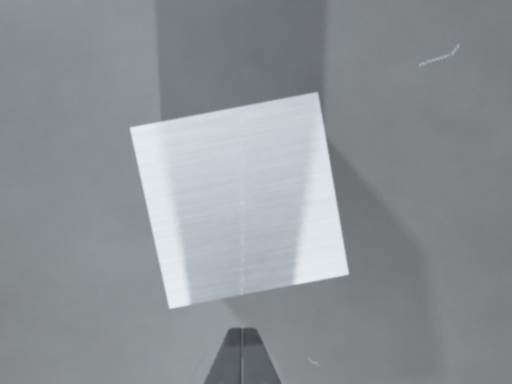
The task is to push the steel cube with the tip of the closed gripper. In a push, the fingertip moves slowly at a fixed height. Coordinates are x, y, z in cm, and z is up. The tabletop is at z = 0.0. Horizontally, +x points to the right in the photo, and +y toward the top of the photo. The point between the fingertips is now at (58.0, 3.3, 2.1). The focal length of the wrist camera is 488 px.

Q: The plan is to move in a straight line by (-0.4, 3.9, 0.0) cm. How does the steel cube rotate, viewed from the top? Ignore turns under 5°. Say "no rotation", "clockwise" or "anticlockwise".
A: clockwise

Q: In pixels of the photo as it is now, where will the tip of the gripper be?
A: (229, 225)

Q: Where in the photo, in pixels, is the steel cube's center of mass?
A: (242, 191)
